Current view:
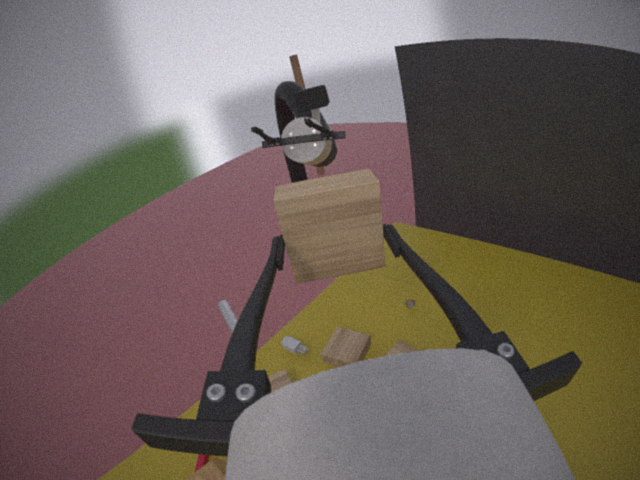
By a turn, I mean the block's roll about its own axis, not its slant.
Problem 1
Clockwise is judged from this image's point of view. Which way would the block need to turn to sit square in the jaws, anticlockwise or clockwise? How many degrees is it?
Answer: 5° clockwise
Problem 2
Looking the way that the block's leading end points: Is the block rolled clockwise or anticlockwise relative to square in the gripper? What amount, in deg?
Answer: 5° anticlockwise
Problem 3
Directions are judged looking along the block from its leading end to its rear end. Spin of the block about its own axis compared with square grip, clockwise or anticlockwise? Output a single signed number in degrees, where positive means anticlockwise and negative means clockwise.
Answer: -5
